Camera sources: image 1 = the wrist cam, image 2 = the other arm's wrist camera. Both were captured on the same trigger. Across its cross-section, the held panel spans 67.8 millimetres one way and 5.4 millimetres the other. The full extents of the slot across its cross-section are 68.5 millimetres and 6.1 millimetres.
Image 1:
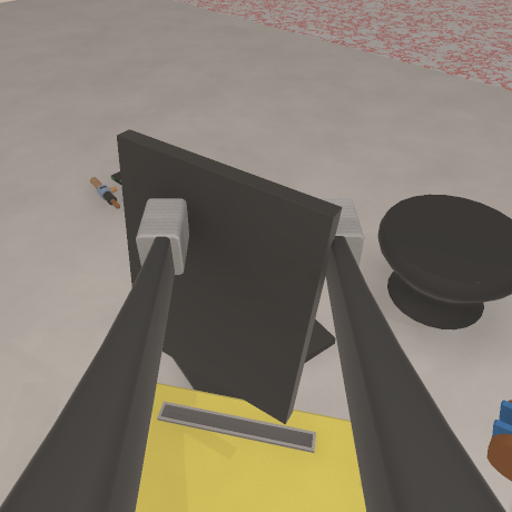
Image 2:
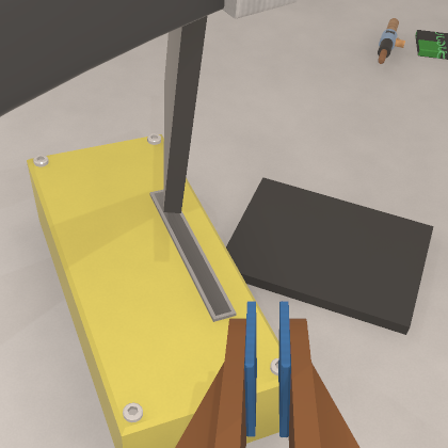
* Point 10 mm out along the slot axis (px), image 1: [234, 413]
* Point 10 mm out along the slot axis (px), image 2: [190, 229]

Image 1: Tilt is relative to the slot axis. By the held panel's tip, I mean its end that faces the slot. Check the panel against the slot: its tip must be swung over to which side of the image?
Right

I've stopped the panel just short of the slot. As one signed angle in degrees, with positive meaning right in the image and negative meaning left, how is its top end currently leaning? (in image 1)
5°

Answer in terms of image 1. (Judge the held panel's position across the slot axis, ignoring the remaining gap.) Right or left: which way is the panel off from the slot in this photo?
It's off to the left.
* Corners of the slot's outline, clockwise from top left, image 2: [153, 193], [167, 190], [231, 311], [215, 315]

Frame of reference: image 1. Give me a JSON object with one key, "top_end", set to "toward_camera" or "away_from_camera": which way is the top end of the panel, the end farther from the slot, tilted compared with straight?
{"top_end": "away_from_camera"}

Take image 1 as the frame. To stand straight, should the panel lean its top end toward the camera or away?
toward

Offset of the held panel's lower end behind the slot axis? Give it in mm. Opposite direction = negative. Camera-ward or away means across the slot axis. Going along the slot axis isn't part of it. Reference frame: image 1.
-2

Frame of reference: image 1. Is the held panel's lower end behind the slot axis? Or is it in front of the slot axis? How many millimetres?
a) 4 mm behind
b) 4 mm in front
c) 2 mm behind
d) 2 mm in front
d

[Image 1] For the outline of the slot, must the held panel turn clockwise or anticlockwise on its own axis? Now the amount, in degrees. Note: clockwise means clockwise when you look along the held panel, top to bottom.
Anticlockwise, 19 deg

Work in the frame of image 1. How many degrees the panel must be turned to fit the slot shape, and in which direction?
19° counterclockwise
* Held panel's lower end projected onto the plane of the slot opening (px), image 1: [215, 431]

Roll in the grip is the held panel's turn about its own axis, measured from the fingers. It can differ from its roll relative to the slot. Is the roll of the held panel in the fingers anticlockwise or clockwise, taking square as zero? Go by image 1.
Clockwise
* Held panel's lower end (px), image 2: [172, 140]
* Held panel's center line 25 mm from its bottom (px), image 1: [211, 328]
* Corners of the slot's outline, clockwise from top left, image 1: [165, 404], [313, 434], [311, 447], [160, 416]
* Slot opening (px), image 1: [235, 425]
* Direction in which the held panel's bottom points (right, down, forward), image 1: [-0.07, 0.80, 0.60]
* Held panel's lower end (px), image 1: [209, 372]
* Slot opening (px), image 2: [189, 248]
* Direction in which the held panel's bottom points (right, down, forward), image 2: [-0.14, 0.58, 0.81]
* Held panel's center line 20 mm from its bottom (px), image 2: [177, 88]
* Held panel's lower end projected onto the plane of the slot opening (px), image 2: [171, 236]

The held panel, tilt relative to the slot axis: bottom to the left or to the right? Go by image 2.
Left

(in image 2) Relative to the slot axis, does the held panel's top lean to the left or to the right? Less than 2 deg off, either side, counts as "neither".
Right

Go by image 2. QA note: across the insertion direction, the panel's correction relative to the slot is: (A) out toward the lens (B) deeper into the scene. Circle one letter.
A
